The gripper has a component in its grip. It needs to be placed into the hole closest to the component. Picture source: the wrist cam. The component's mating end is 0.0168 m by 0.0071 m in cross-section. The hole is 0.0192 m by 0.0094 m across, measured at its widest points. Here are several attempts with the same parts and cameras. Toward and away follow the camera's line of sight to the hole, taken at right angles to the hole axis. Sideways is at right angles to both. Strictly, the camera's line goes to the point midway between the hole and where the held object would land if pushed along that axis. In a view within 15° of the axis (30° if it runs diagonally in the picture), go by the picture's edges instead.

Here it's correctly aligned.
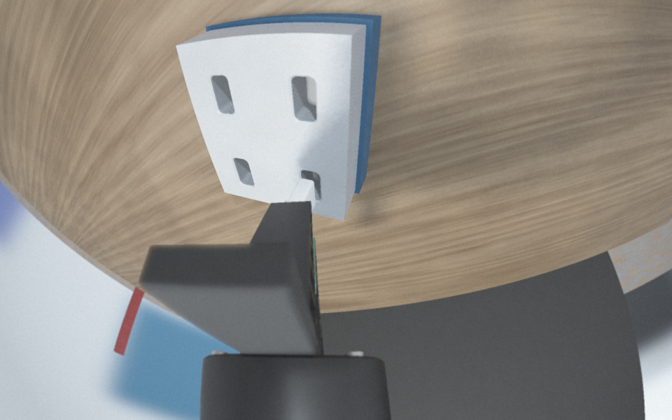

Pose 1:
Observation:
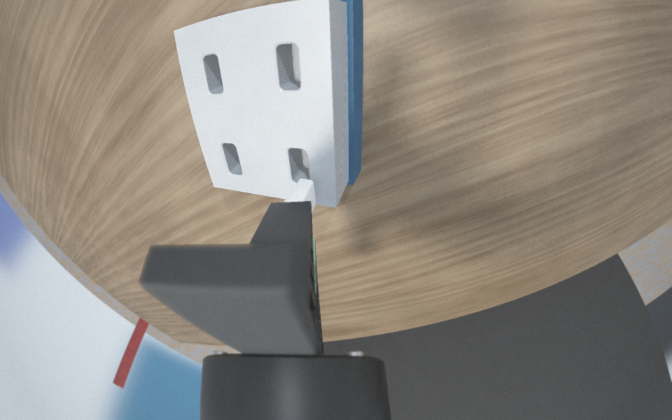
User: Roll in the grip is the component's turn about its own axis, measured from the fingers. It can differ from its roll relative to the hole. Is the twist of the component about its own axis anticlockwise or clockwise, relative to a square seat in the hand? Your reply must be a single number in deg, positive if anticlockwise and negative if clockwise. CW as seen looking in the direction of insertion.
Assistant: 2

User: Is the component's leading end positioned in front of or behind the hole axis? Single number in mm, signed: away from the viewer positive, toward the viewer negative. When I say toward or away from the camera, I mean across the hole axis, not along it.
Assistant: 7.6

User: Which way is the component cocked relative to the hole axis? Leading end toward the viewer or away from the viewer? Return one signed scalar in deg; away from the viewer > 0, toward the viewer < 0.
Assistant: -7

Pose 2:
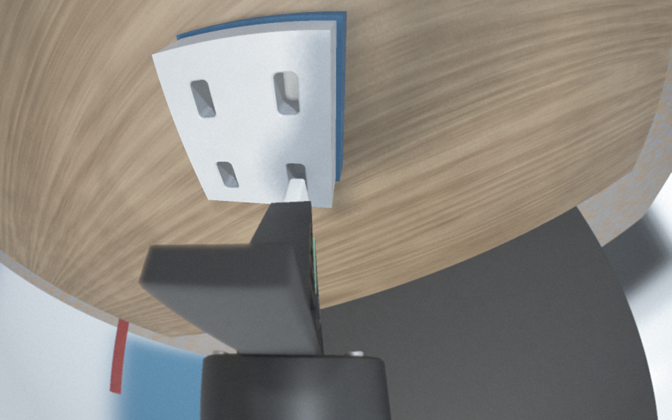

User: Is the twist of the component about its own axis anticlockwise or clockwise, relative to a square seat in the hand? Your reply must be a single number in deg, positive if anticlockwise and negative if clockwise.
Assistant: 4

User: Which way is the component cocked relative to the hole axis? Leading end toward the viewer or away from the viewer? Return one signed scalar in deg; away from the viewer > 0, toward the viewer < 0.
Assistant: 0

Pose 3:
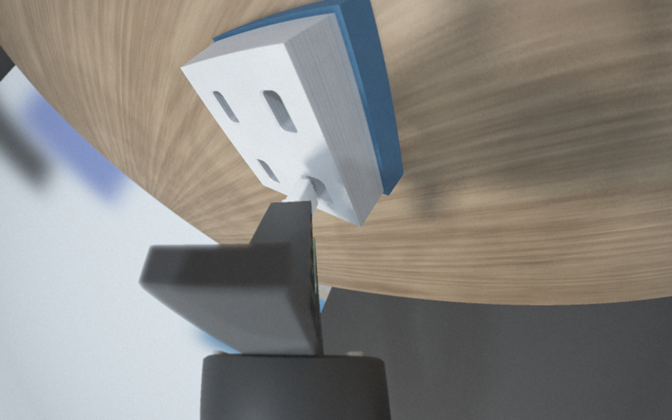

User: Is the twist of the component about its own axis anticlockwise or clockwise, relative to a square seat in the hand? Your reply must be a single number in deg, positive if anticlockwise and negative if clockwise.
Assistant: 13

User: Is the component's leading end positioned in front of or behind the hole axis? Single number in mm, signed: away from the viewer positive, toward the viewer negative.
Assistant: 3.6

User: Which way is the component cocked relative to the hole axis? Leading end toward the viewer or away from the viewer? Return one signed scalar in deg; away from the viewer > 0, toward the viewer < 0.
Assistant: 20

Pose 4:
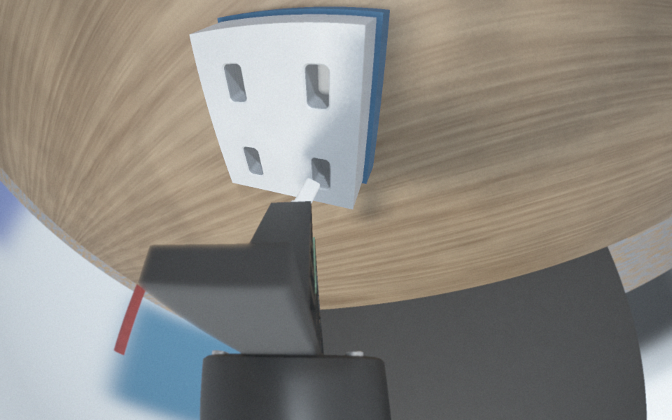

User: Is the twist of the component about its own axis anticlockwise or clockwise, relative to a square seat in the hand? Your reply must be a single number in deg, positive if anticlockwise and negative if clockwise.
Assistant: -23

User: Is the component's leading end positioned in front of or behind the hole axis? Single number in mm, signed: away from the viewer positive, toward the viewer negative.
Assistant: 2.3

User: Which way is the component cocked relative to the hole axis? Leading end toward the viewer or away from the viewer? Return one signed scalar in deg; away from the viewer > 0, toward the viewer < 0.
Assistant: -3

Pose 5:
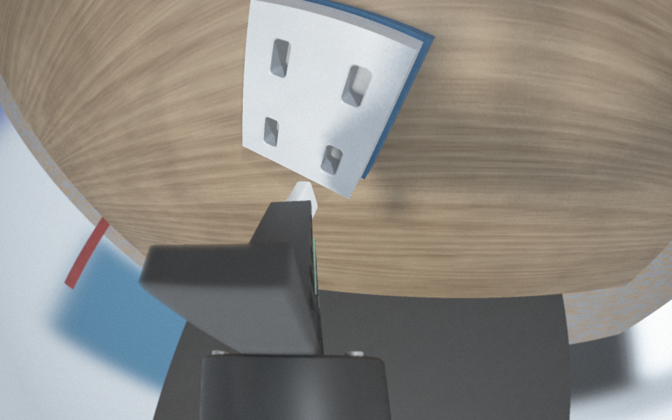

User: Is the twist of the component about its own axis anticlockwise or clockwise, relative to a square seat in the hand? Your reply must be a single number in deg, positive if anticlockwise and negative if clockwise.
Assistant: 12

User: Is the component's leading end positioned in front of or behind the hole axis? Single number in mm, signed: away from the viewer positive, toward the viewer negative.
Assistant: 2.7

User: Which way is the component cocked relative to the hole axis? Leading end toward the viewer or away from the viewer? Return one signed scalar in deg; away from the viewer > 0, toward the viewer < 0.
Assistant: 5
